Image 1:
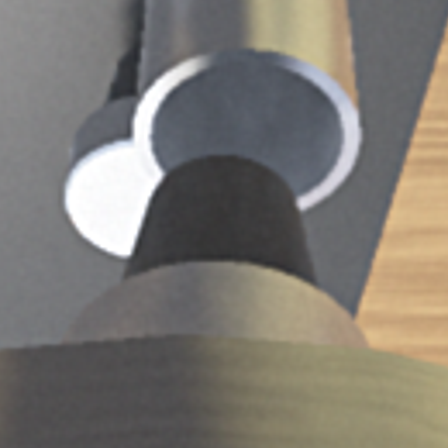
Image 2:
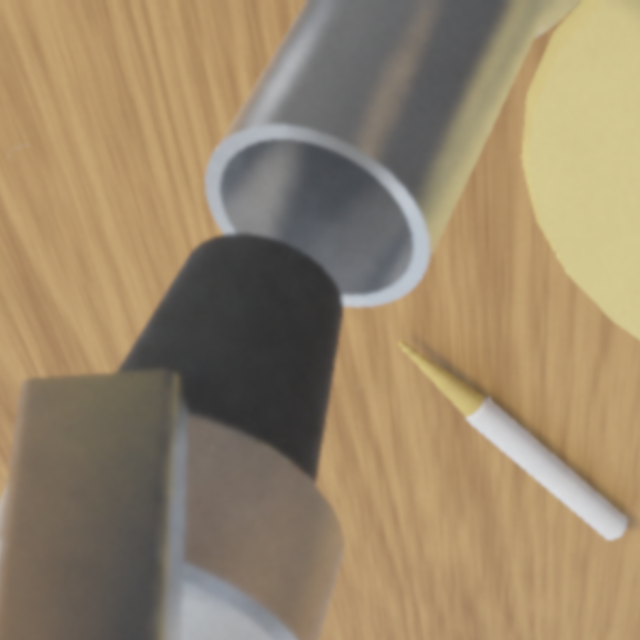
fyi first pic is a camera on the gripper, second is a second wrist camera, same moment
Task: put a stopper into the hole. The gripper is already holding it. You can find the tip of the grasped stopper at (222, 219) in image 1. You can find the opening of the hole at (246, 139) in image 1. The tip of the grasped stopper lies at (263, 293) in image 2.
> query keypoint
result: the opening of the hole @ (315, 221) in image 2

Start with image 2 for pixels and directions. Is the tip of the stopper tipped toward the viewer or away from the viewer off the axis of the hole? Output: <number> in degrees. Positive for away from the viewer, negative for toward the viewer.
3.4

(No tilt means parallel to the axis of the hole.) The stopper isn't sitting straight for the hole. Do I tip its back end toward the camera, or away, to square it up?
Away

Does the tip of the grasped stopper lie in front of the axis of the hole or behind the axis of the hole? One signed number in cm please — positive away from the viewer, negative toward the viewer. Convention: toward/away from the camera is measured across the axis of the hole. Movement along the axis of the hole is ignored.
-0.23

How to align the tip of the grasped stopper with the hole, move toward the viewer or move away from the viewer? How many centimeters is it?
away, 0.23 cm

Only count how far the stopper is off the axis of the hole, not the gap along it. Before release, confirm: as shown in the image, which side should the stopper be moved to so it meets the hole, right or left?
Right

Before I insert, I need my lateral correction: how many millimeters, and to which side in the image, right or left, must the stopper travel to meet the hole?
1.2 mm, right

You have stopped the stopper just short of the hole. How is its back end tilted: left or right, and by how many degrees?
Right, 6.3°

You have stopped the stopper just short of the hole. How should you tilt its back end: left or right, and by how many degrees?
Left, 6.3°
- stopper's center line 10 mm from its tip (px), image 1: (220, 277)
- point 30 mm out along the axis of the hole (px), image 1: (246, 335)
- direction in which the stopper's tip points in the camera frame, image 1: [0.02, -0.71, 0.70]
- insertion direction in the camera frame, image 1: [0.01, -0.79, 0.61]
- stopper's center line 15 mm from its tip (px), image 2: (220, 409)
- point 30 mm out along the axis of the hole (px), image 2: (199, 437)
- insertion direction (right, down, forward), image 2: [0.37, -0.80, 0.48]
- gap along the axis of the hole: 1.32 cm
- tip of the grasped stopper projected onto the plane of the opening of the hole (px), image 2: (312, 204)
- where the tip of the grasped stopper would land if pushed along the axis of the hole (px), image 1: (224, 140)

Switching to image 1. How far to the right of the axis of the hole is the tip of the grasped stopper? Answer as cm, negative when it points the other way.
-0.25

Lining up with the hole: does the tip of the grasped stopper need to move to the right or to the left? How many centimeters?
right, 0.25 cm

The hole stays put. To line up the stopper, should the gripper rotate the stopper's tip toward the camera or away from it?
Rotate the tip 7.2° toward the camera.

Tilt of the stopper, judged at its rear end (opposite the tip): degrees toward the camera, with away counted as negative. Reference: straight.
7.2°
